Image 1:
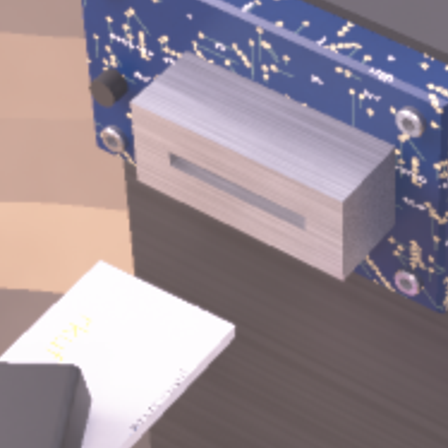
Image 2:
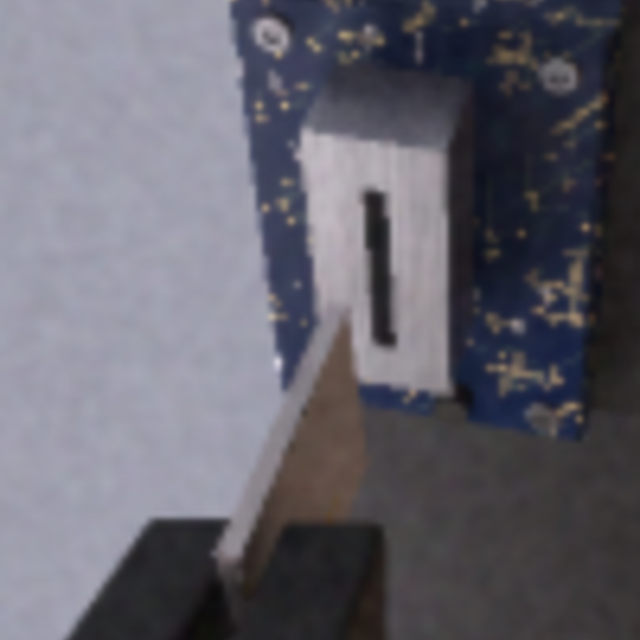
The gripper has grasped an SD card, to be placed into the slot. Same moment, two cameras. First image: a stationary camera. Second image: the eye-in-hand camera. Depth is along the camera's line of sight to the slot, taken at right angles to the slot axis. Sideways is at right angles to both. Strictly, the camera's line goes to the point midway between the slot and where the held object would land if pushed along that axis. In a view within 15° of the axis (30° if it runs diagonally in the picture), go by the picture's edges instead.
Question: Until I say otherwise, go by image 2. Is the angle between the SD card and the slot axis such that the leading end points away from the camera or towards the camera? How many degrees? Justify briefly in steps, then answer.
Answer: If it were straight, the SD card would be seen about 50° from end-on
It's seen about 50° from end-on
Its tail end leans 50 - 50 = 0°
=> 0°
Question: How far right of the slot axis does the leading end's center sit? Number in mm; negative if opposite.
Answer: 1.6
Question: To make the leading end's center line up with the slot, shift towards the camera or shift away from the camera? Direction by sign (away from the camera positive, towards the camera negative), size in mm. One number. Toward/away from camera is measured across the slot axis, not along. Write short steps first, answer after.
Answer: Image 2: leading end at (349, 385), slot at (379, 272)
Image 1: leading end at (167, 297), slot at (236, 190)
Let g be the gap along the axis, d the offset away from image 2's camera, and s the offset to the right in image 2
s ≈ 1.6 mm
In image 2 it looks 12.2 mm out along the axis: 0.71 g + 0.7 d = 12.2
In image 1 it looks 3.9 mm across the axis (down is positive): -0.97 d + 0.24 s = 3.9
Solving: g = 20.8 mm, d = -3.6 mm
=> 3.6
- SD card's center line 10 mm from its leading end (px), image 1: (124, 341)
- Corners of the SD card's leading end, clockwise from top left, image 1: (101, 260), (235, 325), (236, 335), (102, 270)
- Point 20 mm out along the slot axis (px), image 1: (153, 273)
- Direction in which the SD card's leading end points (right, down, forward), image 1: [0.53, -0.55, 0.64]
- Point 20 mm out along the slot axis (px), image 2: (328, 395)
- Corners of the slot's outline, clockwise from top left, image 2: (362, 188), (387, 191), (396, 349), (373, 345)
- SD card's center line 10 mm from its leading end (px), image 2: (320, 456)
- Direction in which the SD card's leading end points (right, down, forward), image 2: [0.18, -0.68, 0.71]
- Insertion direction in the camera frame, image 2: [0.18, -0.68, 0.71]
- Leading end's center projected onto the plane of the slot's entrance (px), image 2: (401, 257)
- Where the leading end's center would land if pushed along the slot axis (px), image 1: (252, 211)
